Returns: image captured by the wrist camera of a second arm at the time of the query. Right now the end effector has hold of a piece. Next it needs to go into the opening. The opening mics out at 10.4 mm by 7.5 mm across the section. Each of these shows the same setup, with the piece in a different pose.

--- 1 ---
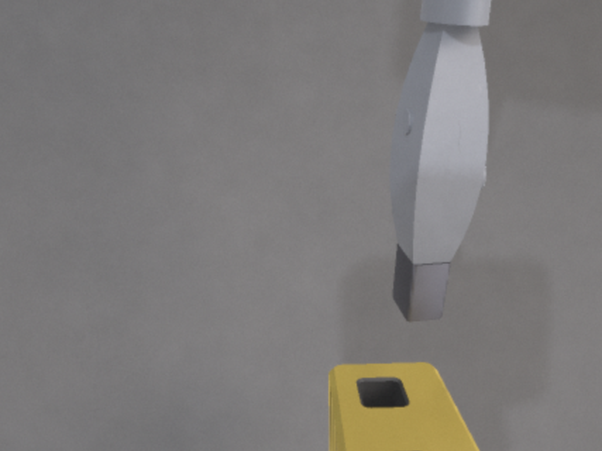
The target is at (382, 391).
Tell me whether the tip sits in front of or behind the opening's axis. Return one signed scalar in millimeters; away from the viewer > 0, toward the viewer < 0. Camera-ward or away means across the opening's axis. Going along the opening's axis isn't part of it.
3.8
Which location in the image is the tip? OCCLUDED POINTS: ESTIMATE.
(416, 307)
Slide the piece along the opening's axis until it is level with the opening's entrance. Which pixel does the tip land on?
(410, 383)

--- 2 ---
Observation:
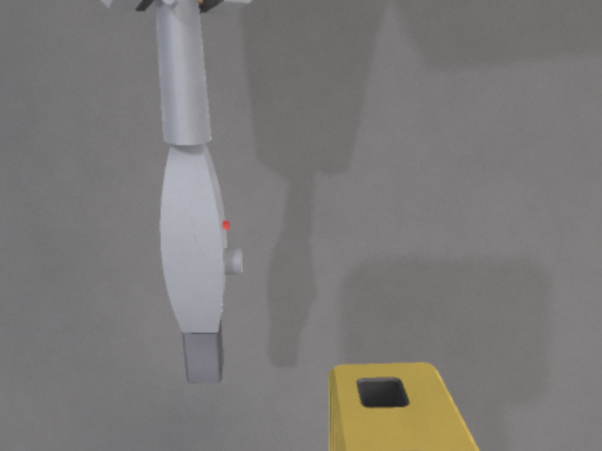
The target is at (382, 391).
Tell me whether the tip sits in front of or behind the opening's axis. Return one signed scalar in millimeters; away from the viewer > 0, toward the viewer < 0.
10.1
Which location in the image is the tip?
(206, 371)
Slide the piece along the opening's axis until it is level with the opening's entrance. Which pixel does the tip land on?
(206, 373)

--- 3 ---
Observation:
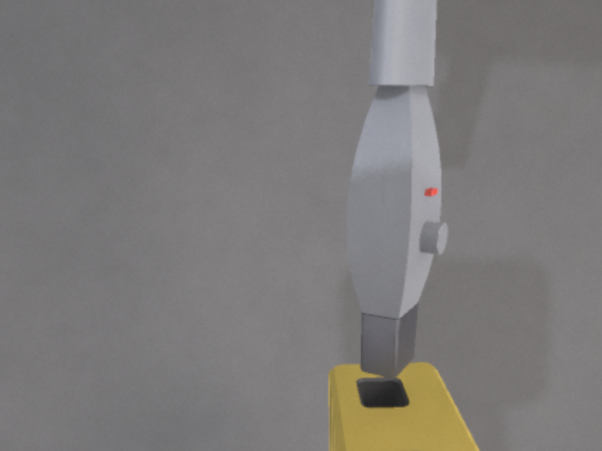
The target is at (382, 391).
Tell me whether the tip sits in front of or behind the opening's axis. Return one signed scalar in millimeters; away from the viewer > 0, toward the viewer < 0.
-3.7
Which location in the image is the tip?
(387, 364)
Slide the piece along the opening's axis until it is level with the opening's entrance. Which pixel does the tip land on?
(385, 402)

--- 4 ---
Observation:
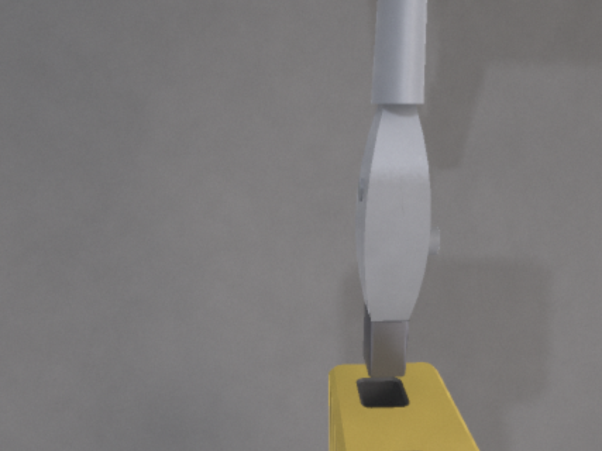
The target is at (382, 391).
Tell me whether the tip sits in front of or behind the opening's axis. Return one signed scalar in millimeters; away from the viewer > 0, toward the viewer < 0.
0.0
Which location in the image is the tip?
(383, 366)
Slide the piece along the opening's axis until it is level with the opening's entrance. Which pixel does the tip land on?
(382, 391)

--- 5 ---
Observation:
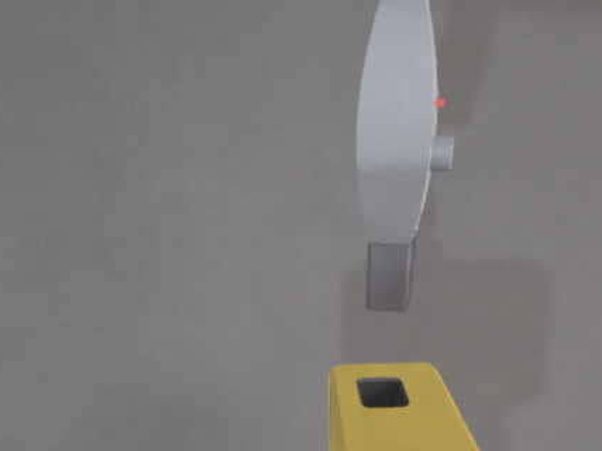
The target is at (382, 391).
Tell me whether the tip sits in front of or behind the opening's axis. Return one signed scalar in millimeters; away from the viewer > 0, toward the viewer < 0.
-3.4
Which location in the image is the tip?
(389, 301)
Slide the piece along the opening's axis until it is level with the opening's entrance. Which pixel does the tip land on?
(384, 401)

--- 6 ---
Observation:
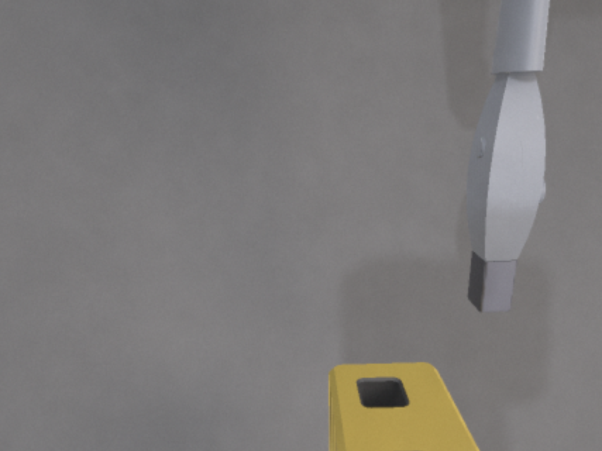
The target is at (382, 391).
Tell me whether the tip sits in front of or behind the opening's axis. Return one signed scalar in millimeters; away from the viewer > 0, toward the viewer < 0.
23.9
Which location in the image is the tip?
(488, 304)
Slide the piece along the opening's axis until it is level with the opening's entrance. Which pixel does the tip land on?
(481, 347)

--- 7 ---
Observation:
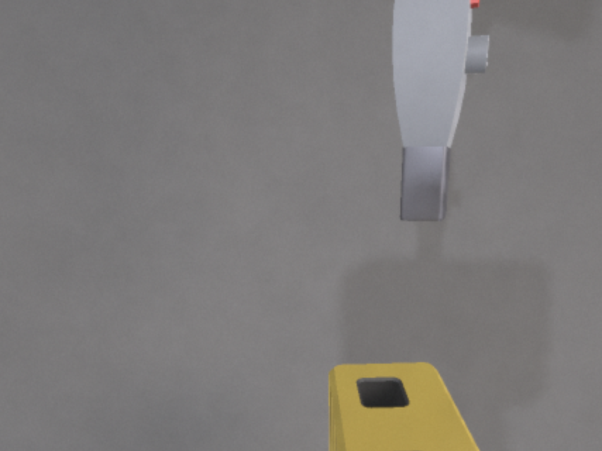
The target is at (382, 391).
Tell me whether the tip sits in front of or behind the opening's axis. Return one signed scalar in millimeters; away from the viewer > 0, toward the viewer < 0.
1.6
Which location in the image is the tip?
(423, 219)
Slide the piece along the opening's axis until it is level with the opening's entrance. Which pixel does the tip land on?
(410, 389)

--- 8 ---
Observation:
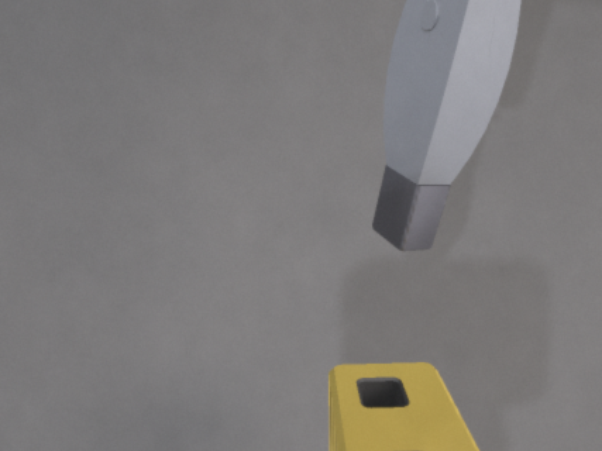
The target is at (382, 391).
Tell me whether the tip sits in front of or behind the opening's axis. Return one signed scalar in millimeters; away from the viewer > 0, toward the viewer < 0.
2.8
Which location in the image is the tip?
(400, 238)
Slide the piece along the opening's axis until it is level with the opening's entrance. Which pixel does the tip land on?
(392, 385)
